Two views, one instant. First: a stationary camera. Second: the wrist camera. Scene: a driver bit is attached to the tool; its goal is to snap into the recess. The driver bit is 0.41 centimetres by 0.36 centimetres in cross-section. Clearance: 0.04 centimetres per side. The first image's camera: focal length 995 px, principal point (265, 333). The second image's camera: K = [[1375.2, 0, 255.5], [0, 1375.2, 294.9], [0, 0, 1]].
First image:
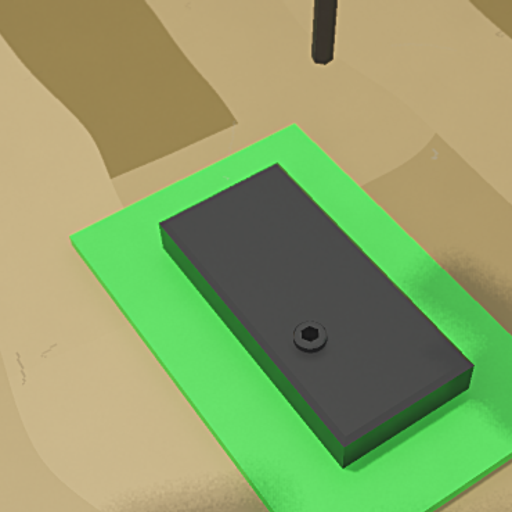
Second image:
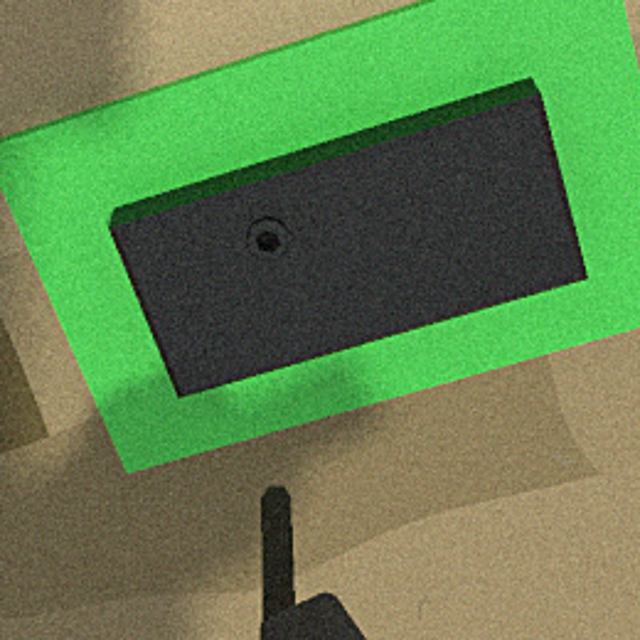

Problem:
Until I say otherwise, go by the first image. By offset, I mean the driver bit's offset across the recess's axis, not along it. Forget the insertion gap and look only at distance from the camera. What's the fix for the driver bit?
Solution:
Move it toward the camera.
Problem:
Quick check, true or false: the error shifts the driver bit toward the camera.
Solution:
False
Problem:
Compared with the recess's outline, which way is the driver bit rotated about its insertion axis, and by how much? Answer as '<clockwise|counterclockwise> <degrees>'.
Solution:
counterclockwise 12
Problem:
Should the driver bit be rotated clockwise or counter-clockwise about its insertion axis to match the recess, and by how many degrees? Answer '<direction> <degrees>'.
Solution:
clockwise 12
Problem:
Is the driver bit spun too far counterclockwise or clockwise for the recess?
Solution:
Counterclockwise
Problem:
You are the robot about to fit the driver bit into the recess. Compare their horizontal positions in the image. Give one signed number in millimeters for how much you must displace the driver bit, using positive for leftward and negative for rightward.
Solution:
+1.9 mm
